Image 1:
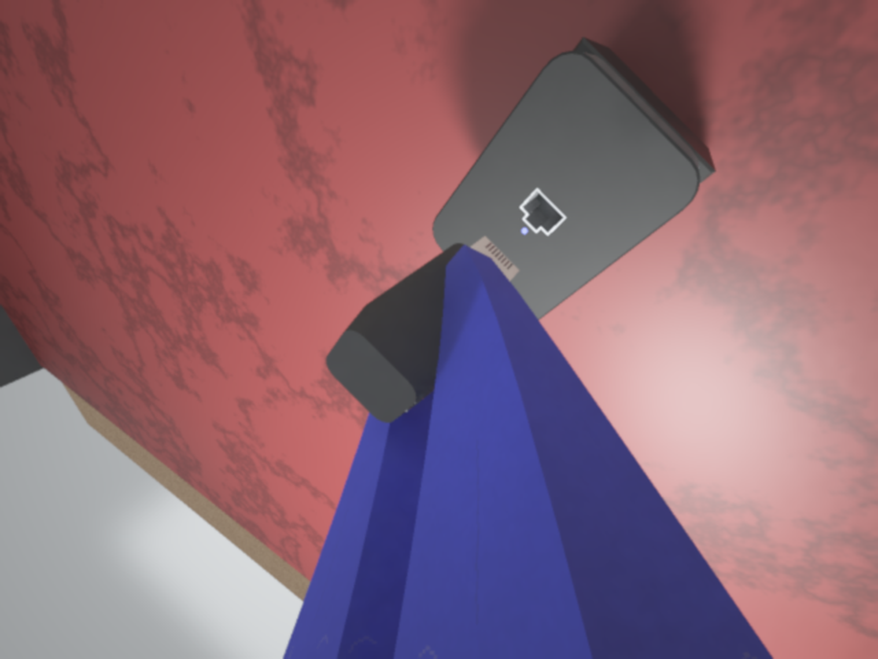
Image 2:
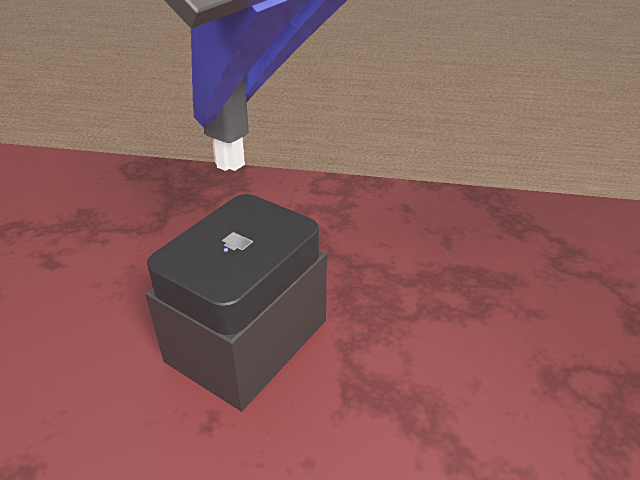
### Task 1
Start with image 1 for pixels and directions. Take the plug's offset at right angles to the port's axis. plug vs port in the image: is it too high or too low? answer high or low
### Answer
low
